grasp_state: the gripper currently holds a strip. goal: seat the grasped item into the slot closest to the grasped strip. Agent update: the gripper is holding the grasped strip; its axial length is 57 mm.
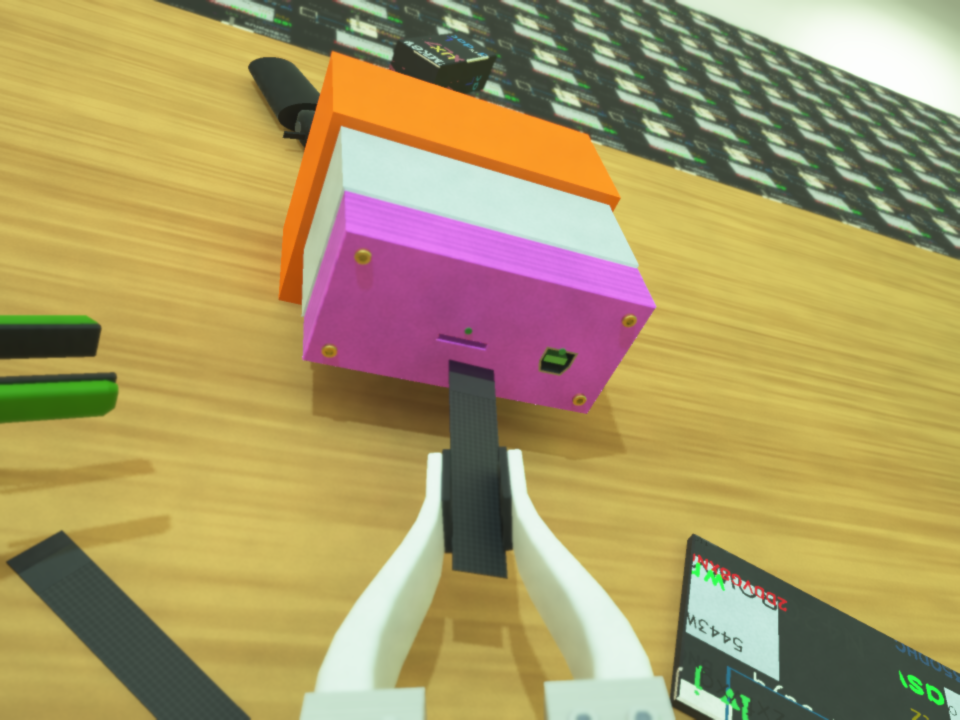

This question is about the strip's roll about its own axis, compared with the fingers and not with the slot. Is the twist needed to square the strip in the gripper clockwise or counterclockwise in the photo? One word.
counterclockwise
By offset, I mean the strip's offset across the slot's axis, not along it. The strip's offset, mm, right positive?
1 mm
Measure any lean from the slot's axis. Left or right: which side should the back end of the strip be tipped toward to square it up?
Right
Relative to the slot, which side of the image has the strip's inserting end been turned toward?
Right
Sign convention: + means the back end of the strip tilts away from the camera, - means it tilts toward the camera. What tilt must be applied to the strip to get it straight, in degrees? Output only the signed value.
-5
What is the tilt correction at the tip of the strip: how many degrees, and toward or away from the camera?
5° away from the camera
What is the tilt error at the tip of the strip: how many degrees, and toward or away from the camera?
5° toward the camera
